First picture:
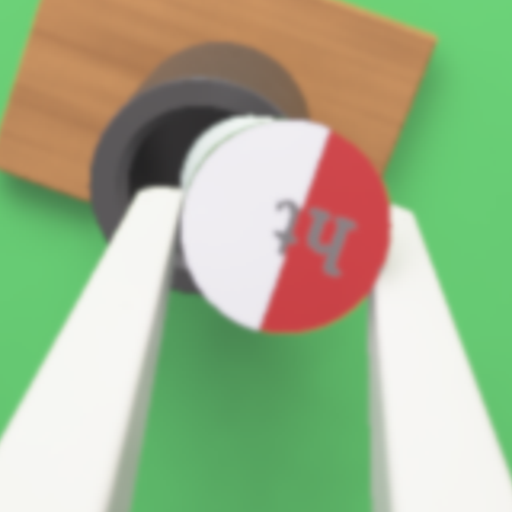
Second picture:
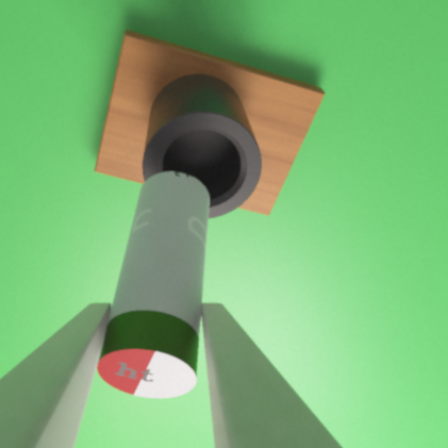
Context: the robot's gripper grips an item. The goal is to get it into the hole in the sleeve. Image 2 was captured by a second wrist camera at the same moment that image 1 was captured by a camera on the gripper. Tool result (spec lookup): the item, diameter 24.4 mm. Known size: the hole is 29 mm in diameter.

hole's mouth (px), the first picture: (200, 189)
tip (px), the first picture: (250, 185)
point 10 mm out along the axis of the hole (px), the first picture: (195, 204)
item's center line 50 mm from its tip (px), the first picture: (276, 214)
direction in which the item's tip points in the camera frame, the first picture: [-0.07, 0.02, 1.00]
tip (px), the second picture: (174, 199)
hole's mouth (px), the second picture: (201, 169)
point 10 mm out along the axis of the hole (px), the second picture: (203, 182)
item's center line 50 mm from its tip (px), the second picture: (154, 325)
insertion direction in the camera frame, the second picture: [0.00, -0.50, 0.87]
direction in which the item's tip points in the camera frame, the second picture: [0.10, -0.67, 0.73]
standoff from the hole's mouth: 12.6 mm
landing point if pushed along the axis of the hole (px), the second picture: (174, 181)
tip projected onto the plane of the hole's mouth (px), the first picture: (253, 167)

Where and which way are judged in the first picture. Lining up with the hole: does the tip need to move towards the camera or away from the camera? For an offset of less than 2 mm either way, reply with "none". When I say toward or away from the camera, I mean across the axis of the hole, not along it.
away

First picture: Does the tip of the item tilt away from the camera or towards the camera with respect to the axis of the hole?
away

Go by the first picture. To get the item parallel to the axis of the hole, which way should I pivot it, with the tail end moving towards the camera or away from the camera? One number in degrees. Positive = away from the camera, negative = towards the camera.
13

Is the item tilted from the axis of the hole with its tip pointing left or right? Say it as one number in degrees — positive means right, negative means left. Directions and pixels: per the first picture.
-3

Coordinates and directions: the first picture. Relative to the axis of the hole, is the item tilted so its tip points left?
yes
